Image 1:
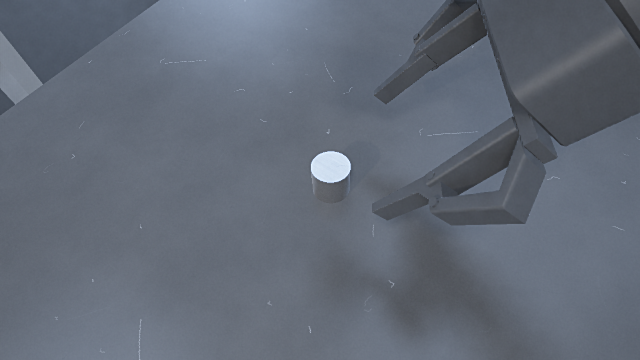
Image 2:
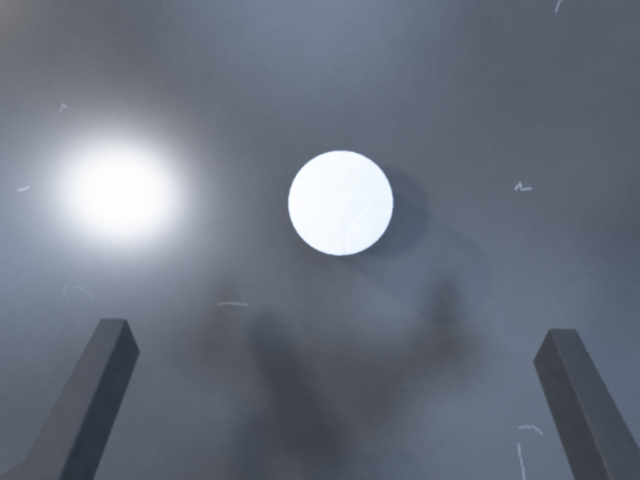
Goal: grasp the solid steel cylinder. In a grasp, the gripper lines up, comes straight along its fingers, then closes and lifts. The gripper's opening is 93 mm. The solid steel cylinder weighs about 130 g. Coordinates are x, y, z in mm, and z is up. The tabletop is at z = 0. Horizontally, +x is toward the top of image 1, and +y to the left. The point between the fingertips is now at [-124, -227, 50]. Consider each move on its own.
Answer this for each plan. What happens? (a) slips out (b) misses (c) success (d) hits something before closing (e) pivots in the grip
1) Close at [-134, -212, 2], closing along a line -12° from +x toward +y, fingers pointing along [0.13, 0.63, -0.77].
d
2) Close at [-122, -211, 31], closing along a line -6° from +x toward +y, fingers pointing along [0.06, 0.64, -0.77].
b
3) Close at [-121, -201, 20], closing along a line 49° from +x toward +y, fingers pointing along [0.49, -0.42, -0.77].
c
